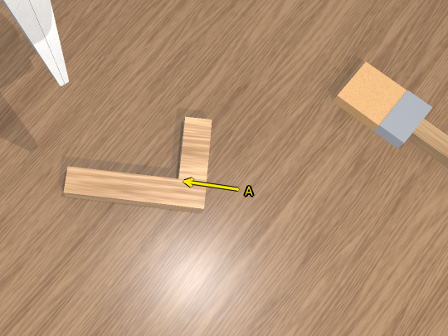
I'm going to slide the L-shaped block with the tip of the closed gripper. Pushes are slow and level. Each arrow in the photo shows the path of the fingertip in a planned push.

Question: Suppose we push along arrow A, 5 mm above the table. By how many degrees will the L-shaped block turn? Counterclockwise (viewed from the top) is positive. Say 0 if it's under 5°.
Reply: 0

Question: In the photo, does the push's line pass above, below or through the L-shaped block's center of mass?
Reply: Through it

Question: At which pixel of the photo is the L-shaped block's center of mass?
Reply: [154, 177]

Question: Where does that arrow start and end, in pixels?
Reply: From [237, 189] to [185, 181]
